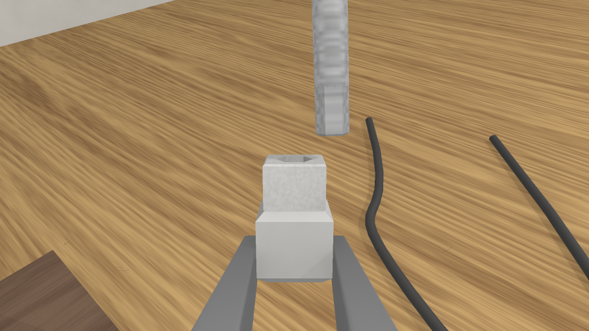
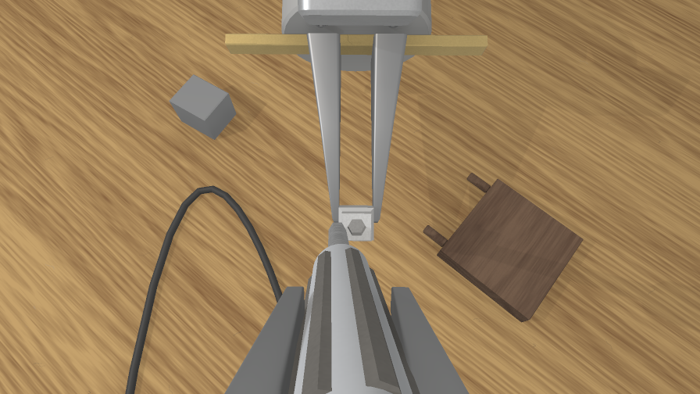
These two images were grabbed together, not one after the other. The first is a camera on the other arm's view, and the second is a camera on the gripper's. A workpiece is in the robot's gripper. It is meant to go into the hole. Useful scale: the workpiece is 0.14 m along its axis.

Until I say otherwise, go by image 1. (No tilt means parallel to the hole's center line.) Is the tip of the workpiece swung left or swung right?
It's swung right.
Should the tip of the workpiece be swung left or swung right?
It should be swung left.
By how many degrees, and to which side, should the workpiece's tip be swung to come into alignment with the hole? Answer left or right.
2 degrees, left
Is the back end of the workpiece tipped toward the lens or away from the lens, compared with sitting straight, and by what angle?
Away from the lens, 2°
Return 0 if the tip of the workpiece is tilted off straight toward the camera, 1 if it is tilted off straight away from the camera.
0
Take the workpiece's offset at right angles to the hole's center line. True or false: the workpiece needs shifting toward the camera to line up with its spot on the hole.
True
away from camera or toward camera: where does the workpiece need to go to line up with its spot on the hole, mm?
toward camera, 1 mm
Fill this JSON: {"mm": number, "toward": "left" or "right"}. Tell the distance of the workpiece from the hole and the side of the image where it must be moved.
{"mm": 8, "toward": "left"}
